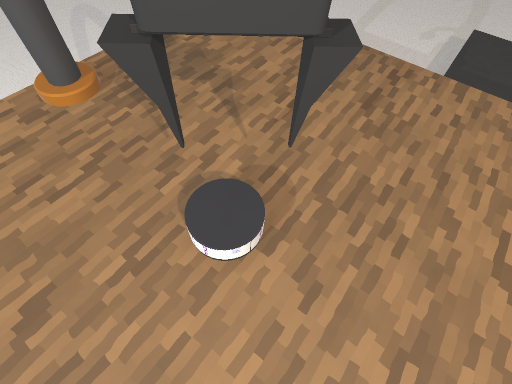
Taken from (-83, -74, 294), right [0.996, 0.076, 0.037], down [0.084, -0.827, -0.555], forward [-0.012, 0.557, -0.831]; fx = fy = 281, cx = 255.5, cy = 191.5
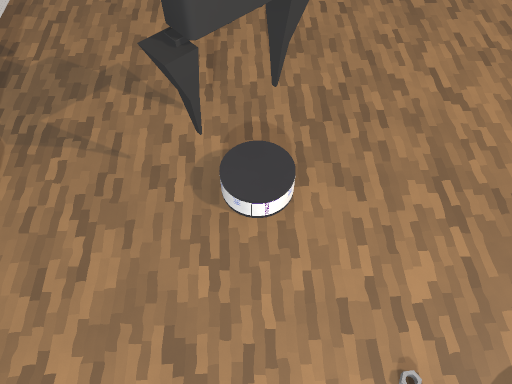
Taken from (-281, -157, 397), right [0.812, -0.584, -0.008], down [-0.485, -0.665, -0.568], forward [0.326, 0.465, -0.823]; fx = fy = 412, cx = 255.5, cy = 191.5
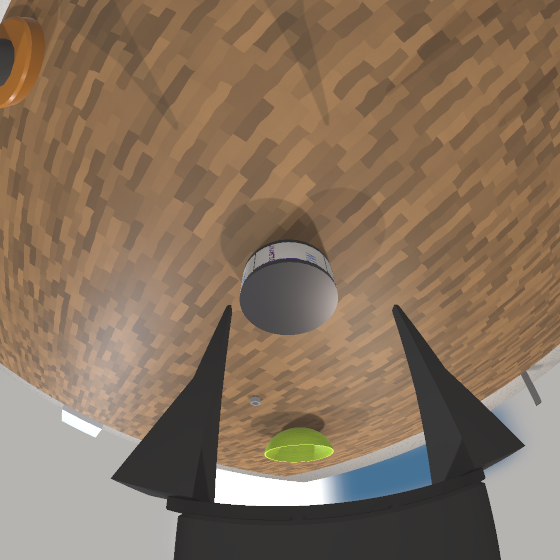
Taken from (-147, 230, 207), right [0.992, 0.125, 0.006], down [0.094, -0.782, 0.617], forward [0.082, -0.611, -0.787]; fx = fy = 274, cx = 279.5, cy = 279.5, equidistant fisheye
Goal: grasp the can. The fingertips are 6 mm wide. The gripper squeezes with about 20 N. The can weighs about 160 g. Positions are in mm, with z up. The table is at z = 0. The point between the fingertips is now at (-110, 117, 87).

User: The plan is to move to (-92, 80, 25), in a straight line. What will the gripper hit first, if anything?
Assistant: The can
